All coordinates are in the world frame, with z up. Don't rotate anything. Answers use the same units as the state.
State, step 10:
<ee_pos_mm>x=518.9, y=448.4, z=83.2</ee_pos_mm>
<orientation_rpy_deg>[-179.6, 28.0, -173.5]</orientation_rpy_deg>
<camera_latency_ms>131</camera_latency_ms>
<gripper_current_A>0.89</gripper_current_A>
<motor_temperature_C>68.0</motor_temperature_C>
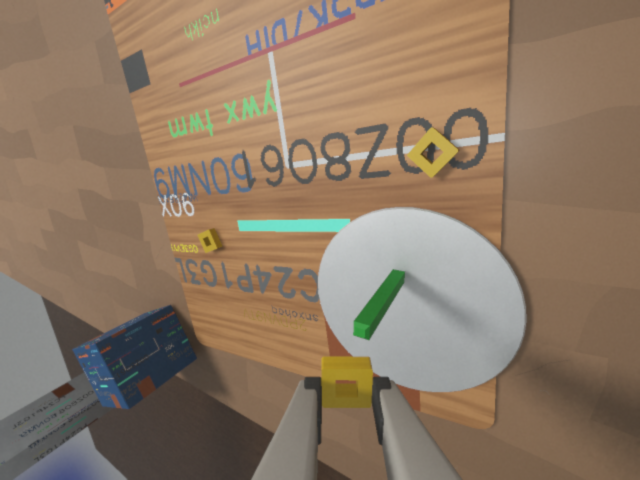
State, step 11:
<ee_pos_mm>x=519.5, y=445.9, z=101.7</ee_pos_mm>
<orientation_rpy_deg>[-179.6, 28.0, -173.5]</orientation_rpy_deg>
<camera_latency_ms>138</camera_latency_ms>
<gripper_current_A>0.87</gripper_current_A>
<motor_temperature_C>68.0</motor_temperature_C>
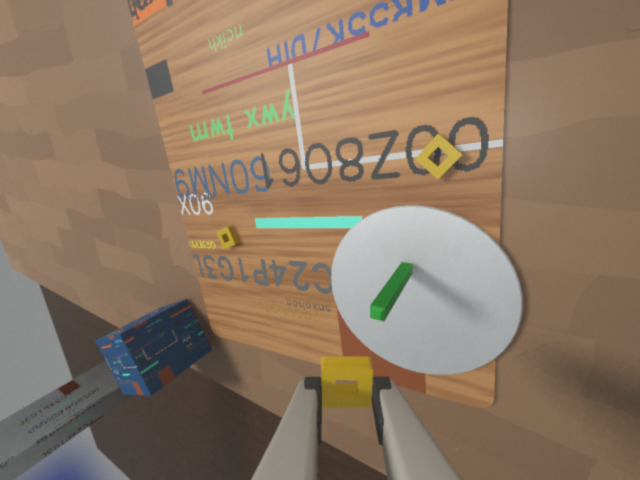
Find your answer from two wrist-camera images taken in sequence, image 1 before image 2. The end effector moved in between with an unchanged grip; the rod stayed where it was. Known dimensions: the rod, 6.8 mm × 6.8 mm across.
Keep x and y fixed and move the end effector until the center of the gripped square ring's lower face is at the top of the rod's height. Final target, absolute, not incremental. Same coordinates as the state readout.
x=519.5, y=445.9, z=65.1

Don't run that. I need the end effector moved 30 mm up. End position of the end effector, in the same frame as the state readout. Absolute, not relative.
x=519.5, y=445.9, z=131.7
